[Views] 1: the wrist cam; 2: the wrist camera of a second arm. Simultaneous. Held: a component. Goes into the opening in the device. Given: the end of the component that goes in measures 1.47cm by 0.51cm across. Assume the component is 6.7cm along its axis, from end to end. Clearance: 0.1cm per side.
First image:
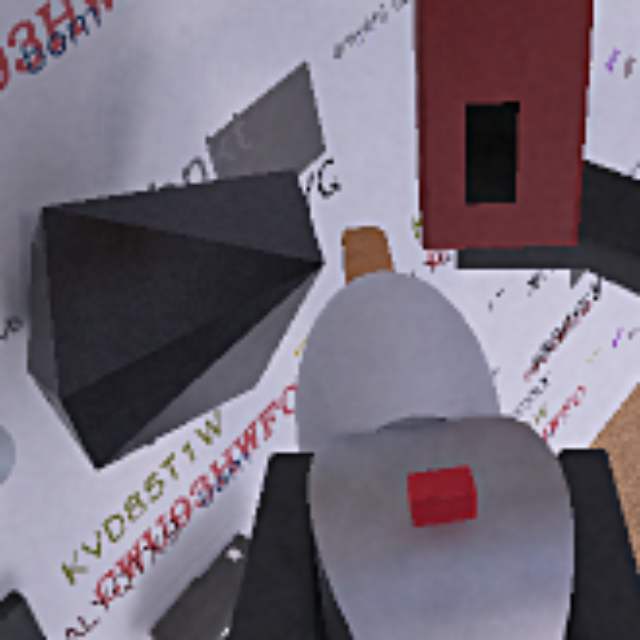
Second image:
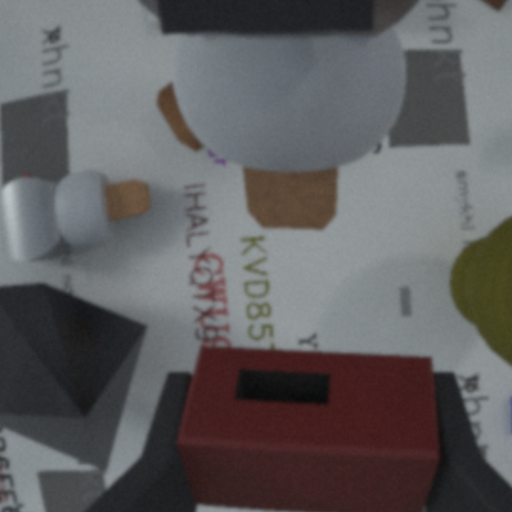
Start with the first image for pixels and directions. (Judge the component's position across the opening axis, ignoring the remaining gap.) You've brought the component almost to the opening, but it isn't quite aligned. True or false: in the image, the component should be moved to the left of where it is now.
False
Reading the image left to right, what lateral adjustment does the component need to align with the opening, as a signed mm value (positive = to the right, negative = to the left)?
+18 mm
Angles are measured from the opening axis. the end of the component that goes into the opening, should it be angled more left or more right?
right
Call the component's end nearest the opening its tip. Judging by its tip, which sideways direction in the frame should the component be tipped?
Right
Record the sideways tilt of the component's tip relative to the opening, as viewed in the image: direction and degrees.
Left, 8°
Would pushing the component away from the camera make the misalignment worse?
No
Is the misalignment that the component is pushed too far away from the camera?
No
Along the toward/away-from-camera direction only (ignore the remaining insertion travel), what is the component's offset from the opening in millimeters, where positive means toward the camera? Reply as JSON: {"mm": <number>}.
{"mm": 2}
